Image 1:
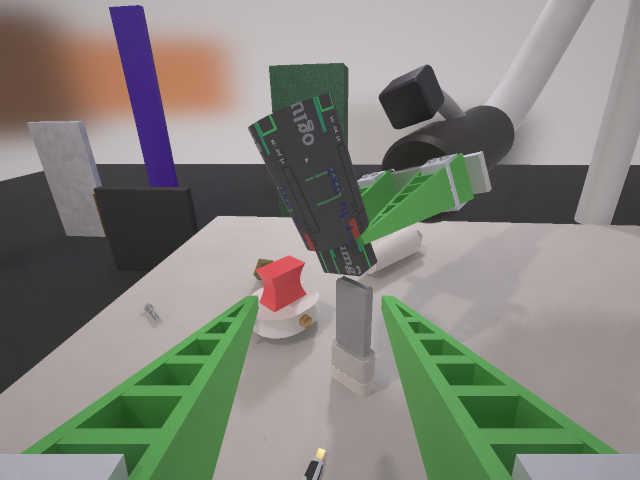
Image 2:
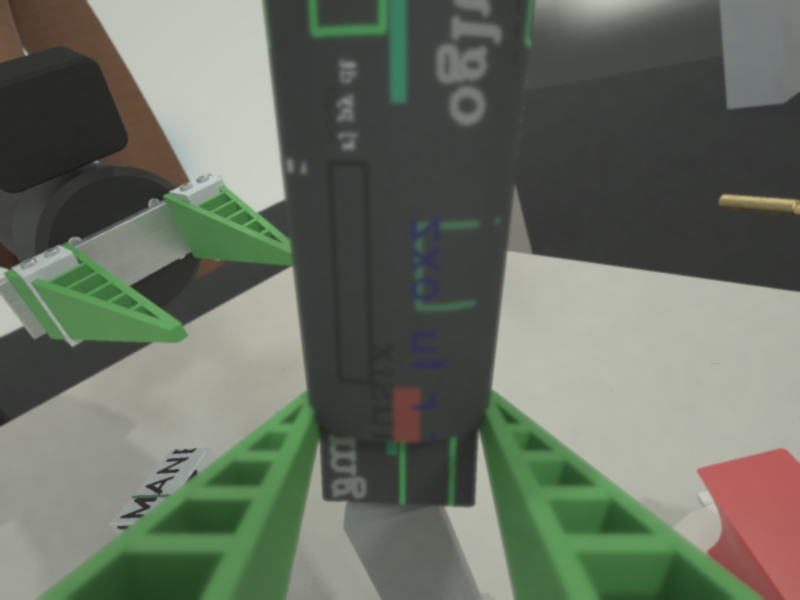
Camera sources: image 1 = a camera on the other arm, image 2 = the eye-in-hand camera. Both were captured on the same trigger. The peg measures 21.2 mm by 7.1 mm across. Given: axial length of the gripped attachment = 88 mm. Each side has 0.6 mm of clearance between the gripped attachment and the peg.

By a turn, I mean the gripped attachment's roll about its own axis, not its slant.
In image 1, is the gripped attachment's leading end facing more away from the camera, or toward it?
Away

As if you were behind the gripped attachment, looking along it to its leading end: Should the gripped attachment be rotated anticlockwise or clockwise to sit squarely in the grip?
Anticlockwise

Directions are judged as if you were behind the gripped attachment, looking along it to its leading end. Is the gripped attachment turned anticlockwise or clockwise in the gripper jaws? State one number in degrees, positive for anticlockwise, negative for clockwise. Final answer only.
-4
